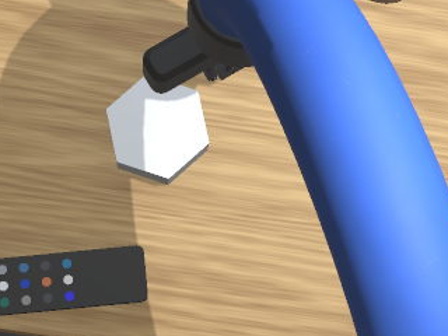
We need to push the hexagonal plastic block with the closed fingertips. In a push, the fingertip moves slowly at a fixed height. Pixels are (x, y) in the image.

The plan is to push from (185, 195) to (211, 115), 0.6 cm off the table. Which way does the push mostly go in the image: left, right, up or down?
up

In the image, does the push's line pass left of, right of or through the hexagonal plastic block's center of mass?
Right of it

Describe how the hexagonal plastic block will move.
It slides, and turns counterclockwise by about 45° (seen from above).
